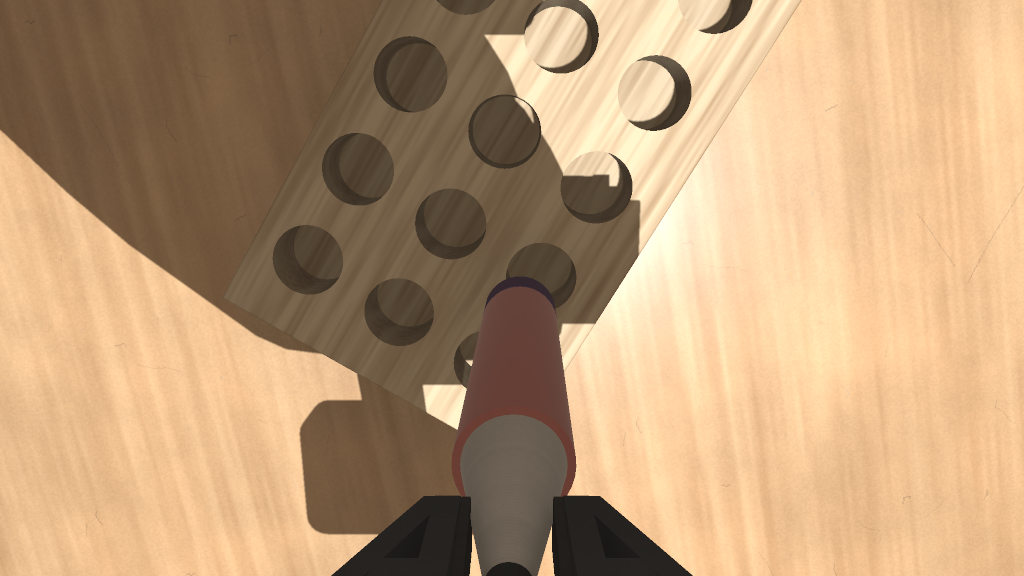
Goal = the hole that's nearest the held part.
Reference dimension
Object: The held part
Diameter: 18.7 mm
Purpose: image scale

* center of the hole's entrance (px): (541, 277)
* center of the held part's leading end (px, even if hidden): (520, 309)
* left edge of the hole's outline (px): (505, 277)
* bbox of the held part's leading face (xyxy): [489, 279, 551, 339]
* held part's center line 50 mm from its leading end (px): (517, 366)
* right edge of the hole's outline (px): (576, 277)
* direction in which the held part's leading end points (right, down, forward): [0.02, -0.21, 0.98]

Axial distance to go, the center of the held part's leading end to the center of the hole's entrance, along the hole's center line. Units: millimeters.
Can't tell exactly when looking along the axis: probably 0 to 22 mm. A look from the side would help.
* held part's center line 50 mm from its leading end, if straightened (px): (520, 365)
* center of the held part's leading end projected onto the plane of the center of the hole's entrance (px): (520, 303)

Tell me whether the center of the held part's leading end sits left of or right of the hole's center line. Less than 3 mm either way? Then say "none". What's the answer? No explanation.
left

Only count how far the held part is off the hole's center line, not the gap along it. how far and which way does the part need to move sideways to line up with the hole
5.8 mm right

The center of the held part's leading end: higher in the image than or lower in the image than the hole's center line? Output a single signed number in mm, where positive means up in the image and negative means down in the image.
-7.2

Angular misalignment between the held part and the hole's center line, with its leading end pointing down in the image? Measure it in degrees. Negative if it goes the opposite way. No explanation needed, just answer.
0

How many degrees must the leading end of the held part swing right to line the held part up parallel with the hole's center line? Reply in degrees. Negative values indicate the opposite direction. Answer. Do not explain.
-1
